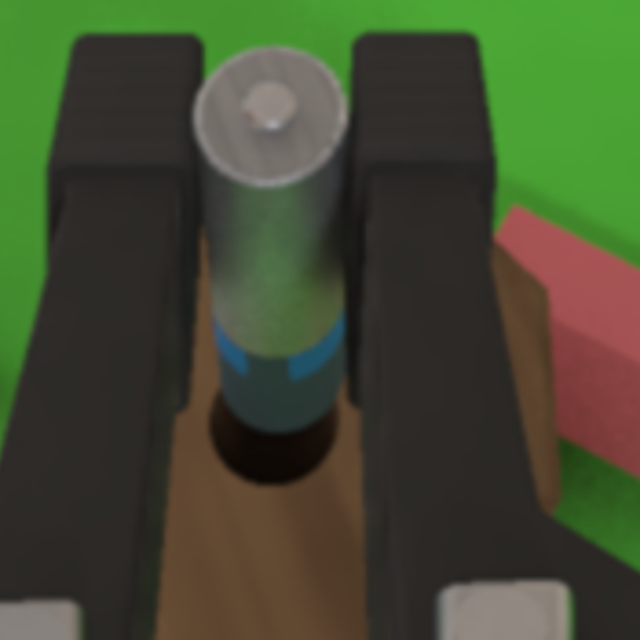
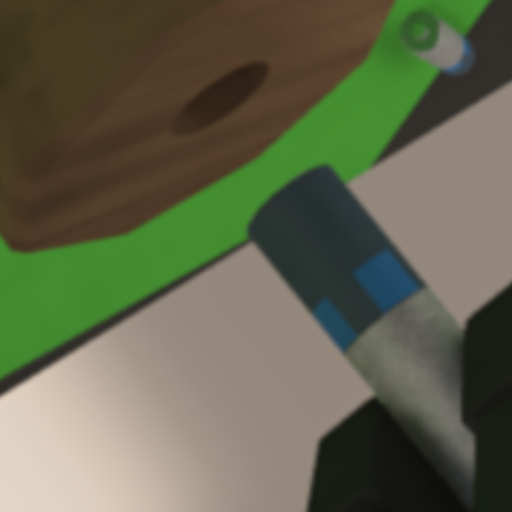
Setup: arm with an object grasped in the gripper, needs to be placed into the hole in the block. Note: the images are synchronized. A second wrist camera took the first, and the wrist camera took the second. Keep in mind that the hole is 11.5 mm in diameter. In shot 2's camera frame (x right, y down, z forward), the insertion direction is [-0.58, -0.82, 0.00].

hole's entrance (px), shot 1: x=274, y=419
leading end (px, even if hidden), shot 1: x=282, y=369
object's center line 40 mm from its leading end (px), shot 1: x=271, y=139
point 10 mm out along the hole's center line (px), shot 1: x=279, y=374
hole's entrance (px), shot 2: x=220, y=99
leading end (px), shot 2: x=286, y=197
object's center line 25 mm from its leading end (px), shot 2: x=449, y=399
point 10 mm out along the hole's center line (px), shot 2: x=280, y=184
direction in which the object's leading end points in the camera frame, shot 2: [-0.63, -0.78, 0.02]
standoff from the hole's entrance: 11.4 mm
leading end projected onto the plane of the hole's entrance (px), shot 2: x=218, y=101
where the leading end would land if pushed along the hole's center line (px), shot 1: x=276, y=420

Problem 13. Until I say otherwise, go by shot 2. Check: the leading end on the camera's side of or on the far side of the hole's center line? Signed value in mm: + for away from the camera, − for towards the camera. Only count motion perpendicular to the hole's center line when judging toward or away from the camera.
-0.1

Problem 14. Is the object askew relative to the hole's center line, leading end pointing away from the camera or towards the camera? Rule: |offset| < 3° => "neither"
neither

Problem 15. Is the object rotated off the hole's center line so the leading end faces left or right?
left

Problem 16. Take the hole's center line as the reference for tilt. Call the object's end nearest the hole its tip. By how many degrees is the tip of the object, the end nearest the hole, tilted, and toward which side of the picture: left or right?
3.5° to the left
